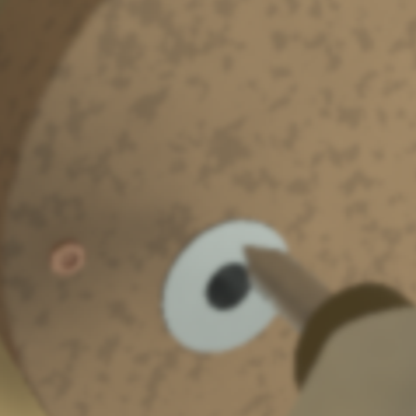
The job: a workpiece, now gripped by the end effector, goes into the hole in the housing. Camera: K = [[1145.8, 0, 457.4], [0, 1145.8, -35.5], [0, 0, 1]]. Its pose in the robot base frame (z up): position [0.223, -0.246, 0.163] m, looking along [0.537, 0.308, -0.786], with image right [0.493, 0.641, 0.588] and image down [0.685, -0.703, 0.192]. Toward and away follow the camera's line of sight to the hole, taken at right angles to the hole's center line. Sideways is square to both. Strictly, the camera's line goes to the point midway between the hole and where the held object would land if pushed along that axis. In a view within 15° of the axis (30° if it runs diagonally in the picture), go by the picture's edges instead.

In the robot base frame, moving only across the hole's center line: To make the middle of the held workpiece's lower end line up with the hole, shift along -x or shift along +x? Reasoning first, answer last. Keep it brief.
Move down in the image ≈ 5.0 mm, along [0.00, -1.00, 0.00]
Move farther from the camera ≈ 10.9 mm, along [1.00, 0.00, 0.00]
x: 5.0 × 0.0 + 10.9 × 1.0 = 10.9 mm
Answer: +x

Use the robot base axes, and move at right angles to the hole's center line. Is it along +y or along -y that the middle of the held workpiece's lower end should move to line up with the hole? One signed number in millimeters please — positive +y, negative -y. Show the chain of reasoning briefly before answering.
Move down in the image ≈ 5.0 mm, along [0.00, -1.00, 0.00]
Move farther from the camera ≈ 10.9 mm, along [1.00, 0.00, 0.00]
y: 5.0 × -1.0 + 10.9 × 0.0 = -5.0 mm
Answer: -5.0

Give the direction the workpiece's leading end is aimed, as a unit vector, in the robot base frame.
[0.09, 0.01, -1.00]

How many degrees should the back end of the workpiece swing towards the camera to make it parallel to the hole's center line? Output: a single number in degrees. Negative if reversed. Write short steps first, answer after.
If it were straight, the workpiece would be seen about 36° from end-on
It's seen about 31° from end-on
Its back end leans 36 - 31 = 5° closer to the camera, so its leading end points farther from the camera
Answer: -5

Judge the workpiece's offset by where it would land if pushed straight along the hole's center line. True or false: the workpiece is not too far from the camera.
True

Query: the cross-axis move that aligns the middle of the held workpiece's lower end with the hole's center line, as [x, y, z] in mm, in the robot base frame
[10.8, -5.1, 0.0]

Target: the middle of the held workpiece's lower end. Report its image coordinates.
(244, 247)

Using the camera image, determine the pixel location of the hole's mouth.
(229, 286)

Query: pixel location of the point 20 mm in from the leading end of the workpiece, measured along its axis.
(311, 307)

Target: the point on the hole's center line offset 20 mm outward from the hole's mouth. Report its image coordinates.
(297, 352)

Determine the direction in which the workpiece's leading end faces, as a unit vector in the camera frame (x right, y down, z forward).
[-0.53, -0.14, 0.84]

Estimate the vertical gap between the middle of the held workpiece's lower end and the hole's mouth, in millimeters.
11.5 mm

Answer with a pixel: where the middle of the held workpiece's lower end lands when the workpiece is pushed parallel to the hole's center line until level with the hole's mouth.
(207, 214)

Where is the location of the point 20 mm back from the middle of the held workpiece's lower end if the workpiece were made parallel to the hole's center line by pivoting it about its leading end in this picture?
(322, 315)
